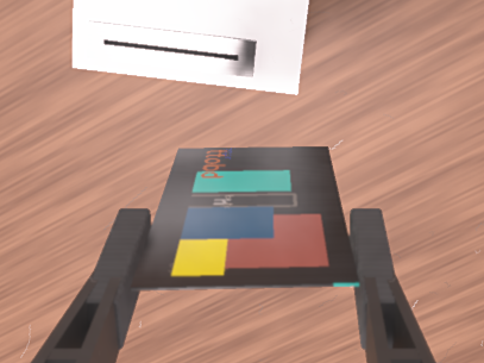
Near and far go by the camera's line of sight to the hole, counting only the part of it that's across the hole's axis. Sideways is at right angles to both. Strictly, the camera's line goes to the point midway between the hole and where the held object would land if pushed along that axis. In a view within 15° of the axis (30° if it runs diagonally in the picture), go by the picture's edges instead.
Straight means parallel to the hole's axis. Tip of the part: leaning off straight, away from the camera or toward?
Away
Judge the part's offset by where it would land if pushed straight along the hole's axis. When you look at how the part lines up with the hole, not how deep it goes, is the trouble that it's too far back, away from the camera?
Yes
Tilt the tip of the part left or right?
Right
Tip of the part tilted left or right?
Left
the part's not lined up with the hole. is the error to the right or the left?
to the right
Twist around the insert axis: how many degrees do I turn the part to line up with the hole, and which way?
6°, clockwise
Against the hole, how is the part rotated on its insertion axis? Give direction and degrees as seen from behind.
Anticlockwise 6°
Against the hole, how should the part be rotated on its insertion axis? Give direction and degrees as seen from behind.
Clockwise 6°
